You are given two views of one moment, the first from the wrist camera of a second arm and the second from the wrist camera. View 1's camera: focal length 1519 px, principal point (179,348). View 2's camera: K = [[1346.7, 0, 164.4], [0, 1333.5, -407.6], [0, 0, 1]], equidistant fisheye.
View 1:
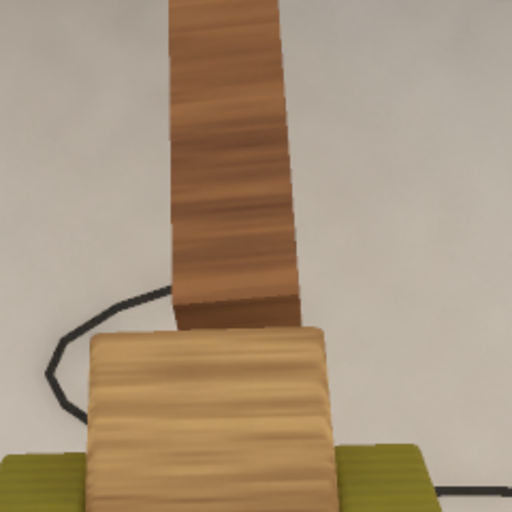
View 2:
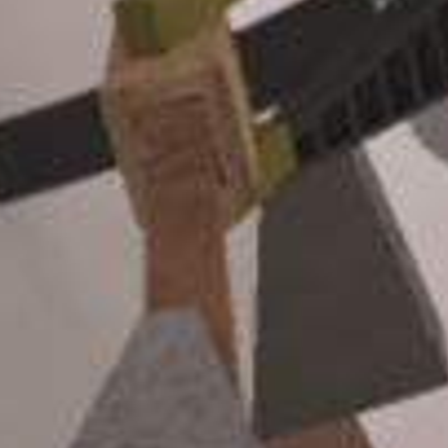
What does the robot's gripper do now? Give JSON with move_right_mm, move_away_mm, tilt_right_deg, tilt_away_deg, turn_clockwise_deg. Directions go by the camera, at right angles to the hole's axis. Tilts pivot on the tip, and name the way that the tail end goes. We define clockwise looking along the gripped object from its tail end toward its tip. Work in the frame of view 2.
{"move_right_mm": -0.3, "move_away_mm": 3.8, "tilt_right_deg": -2, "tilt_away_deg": 1, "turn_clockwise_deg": -5}
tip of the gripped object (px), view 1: (238,322)
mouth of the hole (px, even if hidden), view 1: (208,383)
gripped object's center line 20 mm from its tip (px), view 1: (232,186)
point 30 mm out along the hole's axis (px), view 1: (202,182)
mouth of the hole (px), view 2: (180,150)
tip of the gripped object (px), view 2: (182,147)
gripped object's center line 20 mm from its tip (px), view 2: (185,205)
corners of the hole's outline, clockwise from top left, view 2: (133,112), (201,97), (226,187), (159,202)
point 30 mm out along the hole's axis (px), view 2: (177,240)
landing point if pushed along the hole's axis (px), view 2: (182,128)
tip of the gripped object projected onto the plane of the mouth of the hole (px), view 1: (241,375)
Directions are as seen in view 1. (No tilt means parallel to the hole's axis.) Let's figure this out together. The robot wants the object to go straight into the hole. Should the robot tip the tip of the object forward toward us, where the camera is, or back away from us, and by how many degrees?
Forward toward us, 2 degrees.
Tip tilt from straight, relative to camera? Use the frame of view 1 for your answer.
2° away from the camera.
